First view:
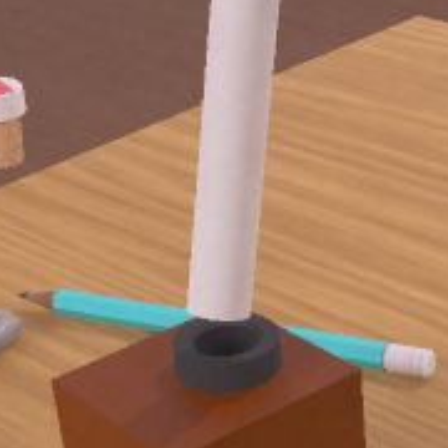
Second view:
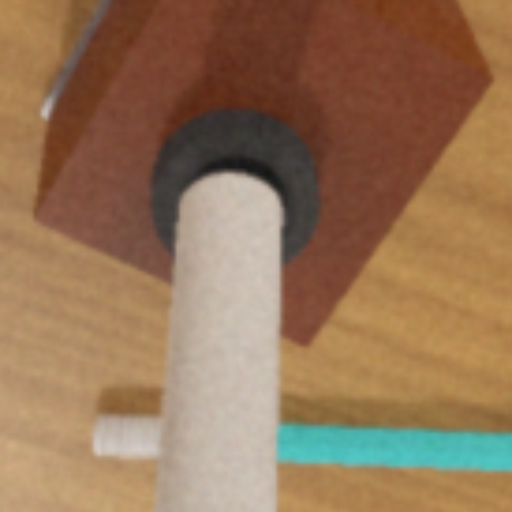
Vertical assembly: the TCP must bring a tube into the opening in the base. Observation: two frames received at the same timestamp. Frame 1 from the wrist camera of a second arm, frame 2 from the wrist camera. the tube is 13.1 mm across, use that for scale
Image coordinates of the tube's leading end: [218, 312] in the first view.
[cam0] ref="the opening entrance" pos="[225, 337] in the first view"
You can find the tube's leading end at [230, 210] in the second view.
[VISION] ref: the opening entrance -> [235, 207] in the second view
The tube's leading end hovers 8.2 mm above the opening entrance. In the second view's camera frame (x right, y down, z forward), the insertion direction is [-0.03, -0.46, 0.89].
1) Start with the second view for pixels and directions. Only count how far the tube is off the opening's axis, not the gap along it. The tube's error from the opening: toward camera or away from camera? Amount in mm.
Toward camera, 4.1 mm.
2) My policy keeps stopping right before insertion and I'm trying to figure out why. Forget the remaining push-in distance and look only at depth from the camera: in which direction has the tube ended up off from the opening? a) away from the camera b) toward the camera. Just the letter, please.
b
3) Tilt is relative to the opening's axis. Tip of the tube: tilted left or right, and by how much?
Right by 6°
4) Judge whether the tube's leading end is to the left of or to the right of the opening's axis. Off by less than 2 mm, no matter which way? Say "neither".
neither
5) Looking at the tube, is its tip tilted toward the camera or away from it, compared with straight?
toward
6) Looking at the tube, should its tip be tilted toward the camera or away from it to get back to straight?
away
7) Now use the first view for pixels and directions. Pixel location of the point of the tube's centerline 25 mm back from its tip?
[229, 191]
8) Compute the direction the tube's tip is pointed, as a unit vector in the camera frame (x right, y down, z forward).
[-0.11, 0.93, 0.35]
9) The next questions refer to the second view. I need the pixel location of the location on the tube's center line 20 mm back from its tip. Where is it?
[224, 331]
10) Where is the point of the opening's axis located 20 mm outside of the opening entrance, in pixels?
[242, 286]
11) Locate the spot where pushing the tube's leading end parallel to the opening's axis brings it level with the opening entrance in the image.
[228, 180]
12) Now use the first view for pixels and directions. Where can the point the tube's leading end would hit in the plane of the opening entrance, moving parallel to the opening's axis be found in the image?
[222, 347]
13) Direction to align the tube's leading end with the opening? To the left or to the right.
right
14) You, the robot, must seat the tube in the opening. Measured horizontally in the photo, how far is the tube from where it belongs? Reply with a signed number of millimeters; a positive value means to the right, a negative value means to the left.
-0.9 mm
